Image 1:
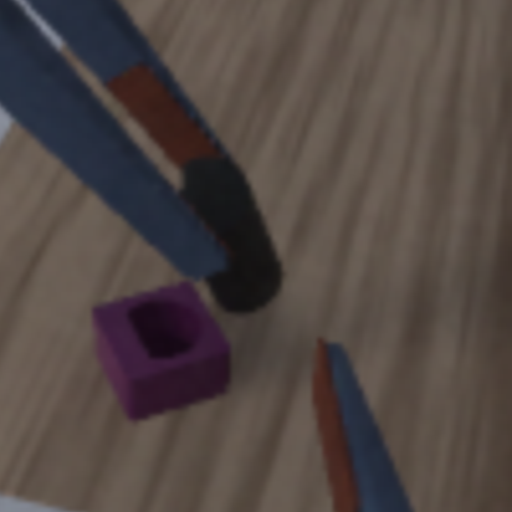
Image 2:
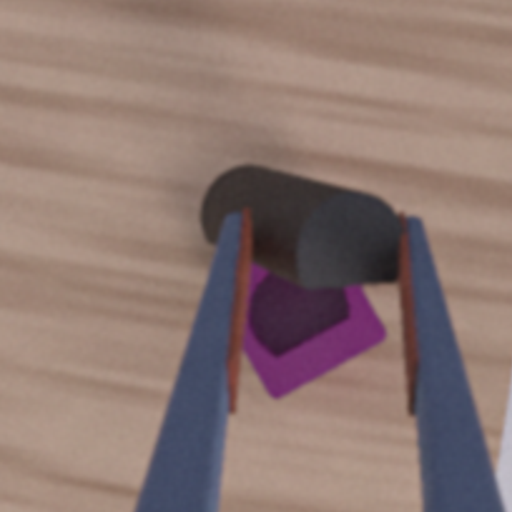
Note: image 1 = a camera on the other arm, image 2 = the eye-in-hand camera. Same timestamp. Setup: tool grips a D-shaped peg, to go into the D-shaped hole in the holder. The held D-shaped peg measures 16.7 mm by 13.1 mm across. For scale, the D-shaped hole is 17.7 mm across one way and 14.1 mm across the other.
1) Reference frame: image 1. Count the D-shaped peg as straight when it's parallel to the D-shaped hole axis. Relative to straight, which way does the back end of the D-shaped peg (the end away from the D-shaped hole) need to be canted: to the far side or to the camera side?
Far side

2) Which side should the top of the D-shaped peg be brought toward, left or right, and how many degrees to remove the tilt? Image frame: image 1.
Right, 12.7°

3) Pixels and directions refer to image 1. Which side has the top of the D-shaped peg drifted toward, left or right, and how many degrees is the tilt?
Left, 12.7°

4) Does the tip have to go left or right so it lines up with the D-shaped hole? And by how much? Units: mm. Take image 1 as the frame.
Left, 17 mm

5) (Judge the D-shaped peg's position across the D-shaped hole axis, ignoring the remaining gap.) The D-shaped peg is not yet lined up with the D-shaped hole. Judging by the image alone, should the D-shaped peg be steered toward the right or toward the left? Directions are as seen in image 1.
Toward the left

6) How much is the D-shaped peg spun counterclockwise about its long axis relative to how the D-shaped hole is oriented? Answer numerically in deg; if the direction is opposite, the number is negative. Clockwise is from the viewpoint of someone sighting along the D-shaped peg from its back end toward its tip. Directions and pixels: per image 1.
-30.0

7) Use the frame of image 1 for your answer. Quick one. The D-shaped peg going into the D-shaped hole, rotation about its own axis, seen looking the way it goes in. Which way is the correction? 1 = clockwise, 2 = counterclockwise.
2

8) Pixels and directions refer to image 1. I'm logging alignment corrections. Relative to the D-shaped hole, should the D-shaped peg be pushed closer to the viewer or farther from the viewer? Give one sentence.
It should be pushed closer to the viewer.

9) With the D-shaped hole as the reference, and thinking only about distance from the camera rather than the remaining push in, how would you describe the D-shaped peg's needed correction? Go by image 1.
Closer to the camera
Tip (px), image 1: (243, 277)
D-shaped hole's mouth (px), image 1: (160, 328)
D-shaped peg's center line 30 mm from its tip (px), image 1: (214, 215)
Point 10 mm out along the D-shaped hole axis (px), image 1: (160, 293)
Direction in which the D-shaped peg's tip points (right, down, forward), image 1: [0.29, 0.43, 0.85]
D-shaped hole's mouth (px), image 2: (298, 312)
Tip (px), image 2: (247, 213)
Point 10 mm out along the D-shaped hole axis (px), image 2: (298, 314)
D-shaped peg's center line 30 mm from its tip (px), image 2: (326, 242)
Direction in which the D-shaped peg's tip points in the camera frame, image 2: [-0.42, -0.04, 0.91]
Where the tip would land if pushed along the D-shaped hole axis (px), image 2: (250, 216)
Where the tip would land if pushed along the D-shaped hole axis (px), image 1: (242, 307)
